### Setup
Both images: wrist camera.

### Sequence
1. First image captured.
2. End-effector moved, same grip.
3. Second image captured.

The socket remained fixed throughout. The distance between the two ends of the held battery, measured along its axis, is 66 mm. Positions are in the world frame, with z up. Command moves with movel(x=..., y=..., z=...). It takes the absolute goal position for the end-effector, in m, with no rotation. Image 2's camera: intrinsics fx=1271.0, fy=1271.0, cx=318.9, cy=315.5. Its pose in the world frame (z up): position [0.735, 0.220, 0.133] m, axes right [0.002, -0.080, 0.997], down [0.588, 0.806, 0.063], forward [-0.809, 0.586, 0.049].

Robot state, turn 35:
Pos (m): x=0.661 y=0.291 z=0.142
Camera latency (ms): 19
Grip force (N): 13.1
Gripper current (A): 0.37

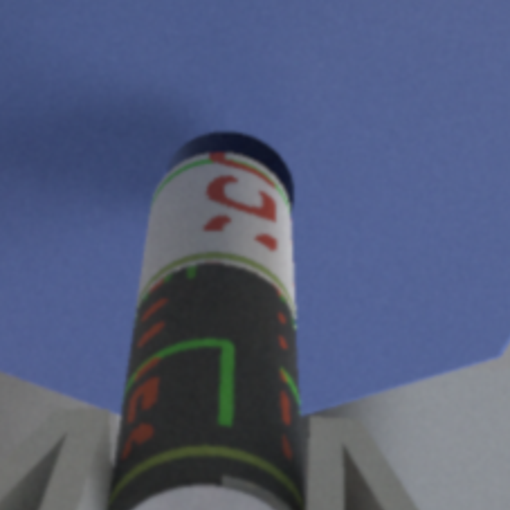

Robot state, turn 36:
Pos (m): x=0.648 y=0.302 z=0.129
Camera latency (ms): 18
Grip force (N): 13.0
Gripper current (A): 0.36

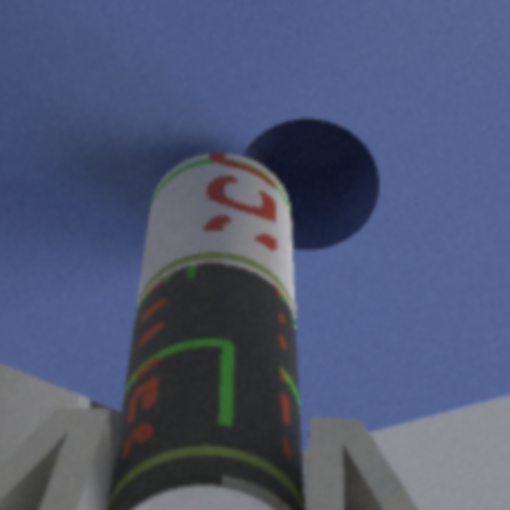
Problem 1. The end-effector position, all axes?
x=0.648 y=0.302 z=0.129

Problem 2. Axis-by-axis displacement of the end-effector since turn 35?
x=-0.013 y=0.011 z=-0.013
